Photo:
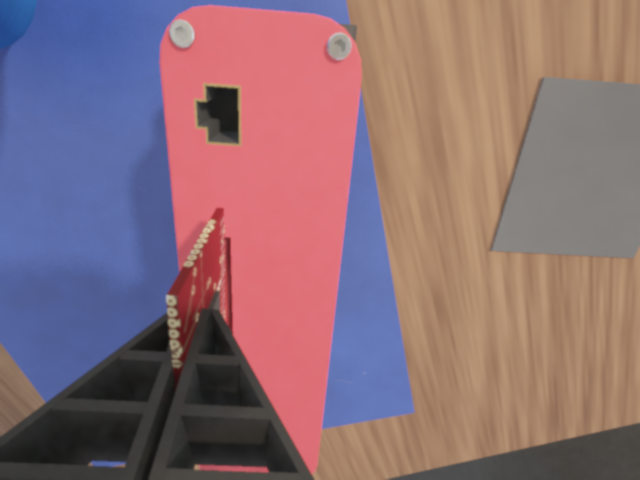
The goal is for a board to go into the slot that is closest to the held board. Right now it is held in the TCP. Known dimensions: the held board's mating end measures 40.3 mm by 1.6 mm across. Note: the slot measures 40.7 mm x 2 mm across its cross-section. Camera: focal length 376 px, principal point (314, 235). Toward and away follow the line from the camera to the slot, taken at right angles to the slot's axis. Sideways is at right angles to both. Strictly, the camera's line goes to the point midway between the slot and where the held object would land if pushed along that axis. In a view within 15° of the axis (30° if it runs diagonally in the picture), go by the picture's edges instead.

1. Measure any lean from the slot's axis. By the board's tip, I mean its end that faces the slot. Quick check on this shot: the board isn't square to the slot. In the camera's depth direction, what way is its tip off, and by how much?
Toward the camera, 2°
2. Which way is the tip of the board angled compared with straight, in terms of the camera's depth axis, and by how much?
Toward the camera, 2°
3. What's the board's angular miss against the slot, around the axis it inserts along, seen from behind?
2 degrees clockwise
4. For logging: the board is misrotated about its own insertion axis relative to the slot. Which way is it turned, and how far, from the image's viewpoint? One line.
clockwise 2 degrees
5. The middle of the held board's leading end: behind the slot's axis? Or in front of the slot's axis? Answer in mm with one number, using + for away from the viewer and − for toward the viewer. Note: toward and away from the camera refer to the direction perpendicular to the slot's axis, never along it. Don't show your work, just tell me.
-12.4
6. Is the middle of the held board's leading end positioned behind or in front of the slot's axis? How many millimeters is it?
In front, 12.4 mm
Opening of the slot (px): (228, 302)
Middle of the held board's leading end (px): (221, 284)
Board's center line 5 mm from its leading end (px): (216, 297)
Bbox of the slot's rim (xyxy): [222, 236, 233, 358]
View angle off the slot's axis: 37°
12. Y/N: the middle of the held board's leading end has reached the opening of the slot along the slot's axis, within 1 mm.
No
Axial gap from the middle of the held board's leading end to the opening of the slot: 10.7 mm
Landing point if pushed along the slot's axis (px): (229, 262)
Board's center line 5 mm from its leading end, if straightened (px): (216, 296)
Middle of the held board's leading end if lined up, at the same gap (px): (221, 327)
